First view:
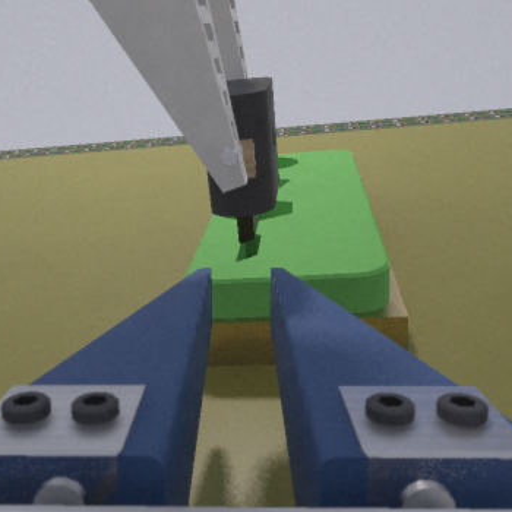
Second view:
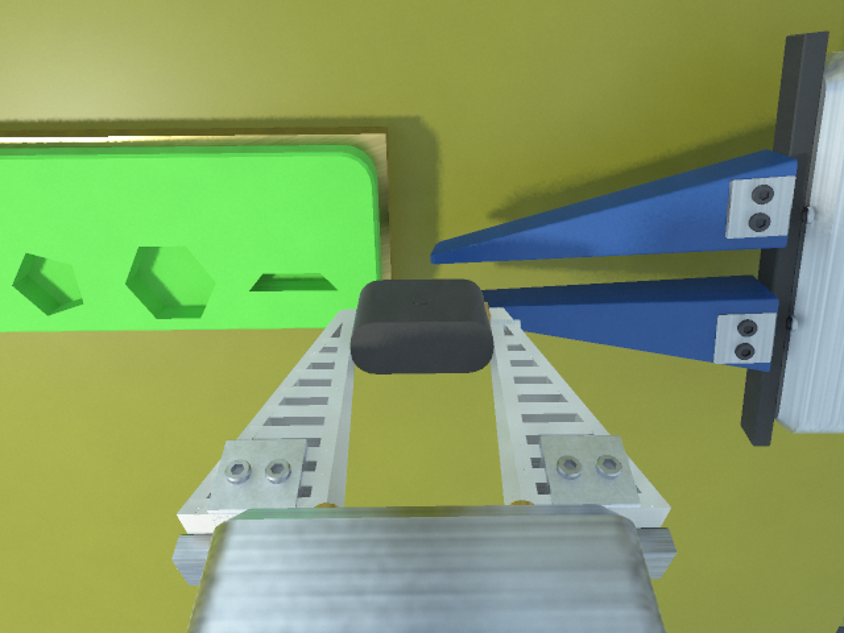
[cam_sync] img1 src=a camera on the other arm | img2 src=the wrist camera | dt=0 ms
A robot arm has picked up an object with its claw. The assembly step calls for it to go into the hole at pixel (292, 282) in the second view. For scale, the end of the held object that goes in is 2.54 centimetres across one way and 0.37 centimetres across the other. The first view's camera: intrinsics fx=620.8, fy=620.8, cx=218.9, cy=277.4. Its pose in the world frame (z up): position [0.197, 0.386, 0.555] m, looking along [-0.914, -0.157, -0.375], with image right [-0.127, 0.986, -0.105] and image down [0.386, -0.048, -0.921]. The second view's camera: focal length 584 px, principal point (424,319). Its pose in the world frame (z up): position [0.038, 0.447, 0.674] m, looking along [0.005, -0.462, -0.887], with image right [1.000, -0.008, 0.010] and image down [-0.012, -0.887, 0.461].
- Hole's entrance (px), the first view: (249,245)
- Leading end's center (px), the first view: (250,228)
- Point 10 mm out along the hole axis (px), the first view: (247,217)
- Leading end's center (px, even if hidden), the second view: (420,290)
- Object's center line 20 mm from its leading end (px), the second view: (421,319)
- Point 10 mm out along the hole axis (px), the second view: (286,294)
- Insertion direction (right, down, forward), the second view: [-0.01, -0.46, 0.89]
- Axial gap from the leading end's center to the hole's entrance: 20.9 mm
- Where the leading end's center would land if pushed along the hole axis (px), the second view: (420,265)
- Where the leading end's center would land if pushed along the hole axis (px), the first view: (257,299)
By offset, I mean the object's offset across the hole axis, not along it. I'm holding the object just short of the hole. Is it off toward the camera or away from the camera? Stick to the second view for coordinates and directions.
It's off toward the camera.
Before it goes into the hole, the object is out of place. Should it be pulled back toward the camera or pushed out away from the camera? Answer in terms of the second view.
Pushed out
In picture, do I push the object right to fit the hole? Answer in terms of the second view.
No
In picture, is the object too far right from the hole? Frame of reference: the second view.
Yes
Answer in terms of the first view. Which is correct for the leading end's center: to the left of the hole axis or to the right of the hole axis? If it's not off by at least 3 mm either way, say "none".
none
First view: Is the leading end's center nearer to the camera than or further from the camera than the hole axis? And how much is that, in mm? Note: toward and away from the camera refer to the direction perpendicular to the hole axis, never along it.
46.2 mm nearer
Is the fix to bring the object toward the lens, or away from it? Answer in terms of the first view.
Away from the lens, 46.2 mm.
